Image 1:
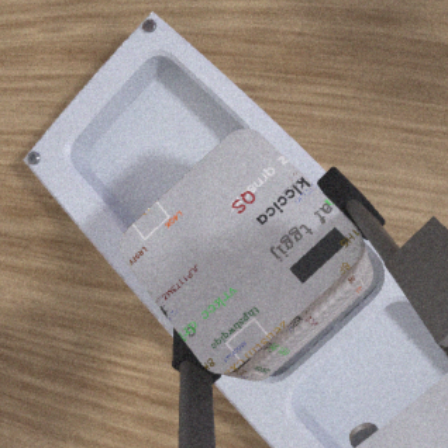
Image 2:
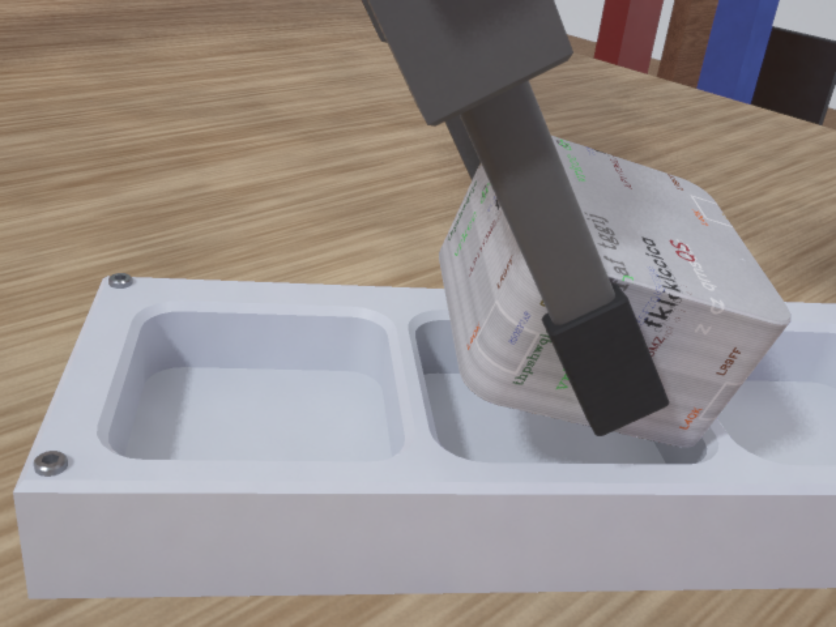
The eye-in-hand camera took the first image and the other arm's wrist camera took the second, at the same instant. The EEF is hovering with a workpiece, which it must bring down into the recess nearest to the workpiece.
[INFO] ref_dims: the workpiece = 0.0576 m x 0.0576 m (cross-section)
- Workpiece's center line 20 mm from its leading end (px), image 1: (248, 257)
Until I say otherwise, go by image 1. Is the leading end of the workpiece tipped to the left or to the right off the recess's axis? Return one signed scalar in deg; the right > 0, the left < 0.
+4
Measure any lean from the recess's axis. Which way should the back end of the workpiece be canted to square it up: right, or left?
It should be canted right.
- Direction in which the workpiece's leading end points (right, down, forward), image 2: [-0.36, 0.76, 0.54]
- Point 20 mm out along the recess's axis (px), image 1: (259, 275)
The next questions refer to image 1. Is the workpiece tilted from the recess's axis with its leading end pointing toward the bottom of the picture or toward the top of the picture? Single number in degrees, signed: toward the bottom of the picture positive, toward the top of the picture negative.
+16
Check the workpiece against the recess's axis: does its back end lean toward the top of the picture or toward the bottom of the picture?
Up
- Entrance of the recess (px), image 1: (271, 272)
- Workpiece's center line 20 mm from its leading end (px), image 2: (601, 273)
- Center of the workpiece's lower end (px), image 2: (561, 341)
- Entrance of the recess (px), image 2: (551, 378)
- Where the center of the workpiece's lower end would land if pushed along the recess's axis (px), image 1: (270, 271)
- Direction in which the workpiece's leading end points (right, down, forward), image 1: [0.37, 0.26, 0.89]
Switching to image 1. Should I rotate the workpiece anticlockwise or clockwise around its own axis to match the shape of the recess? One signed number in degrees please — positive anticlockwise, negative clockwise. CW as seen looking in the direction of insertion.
0
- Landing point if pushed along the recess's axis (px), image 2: (553, 378)
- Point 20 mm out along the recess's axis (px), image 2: (566, 304)
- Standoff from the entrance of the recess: 10.3 mm
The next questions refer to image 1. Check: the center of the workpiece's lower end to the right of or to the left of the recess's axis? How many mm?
0.2 mm left
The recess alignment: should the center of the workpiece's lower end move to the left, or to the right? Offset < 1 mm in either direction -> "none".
none
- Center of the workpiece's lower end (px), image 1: (265, 273)
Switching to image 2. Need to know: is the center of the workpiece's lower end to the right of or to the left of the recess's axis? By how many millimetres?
0.5 mm right
